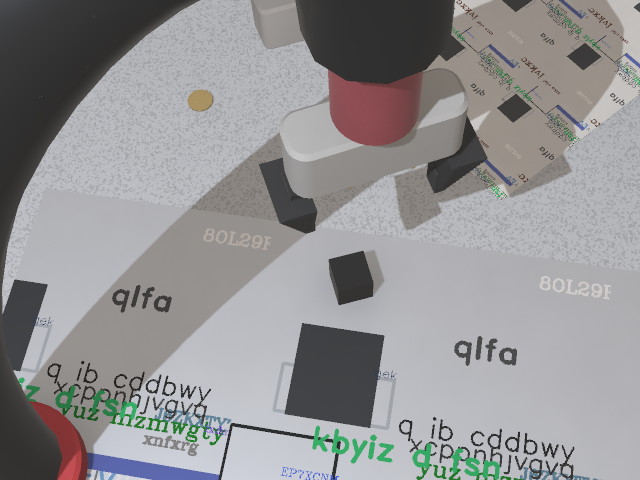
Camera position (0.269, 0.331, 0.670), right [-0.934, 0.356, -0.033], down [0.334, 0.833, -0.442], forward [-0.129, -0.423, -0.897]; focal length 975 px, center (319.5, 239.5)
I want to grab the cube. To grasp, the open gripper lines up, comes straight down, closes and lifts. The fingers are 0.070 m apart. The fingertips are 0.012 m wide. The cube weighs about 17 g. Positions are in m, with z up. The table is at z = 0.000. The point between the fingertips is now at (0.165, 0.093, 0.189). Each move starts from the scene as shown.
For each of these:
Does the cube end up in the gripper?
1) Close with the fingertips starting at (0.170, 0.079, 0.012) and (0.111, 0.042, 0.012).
No.
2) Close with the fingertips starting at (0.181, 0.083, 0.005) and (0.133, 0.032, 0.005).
Yes.
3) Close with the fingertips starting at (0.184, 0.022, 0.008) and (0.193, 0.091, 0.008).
No.
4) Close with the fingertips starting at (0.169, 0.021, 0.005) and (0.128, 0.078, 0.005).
No.
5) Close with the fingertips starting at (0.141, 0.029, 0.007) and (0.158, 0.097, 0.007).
Yes.
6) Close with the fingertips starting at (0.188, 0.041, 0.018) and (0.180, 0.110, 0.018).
No.
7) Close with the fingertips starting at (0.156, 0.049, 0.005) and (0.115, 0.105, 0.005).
No.
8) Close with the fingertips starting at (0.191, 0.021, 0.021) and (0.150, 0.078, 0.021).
Yes.
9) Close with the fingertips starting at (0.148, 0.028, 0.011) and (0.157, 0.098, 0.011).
Yes.
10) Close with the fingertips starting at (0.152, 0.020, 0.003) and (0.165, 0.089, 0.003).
Yes.
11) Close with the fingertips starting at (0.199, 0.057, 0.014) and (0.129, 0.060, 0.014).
Yes.
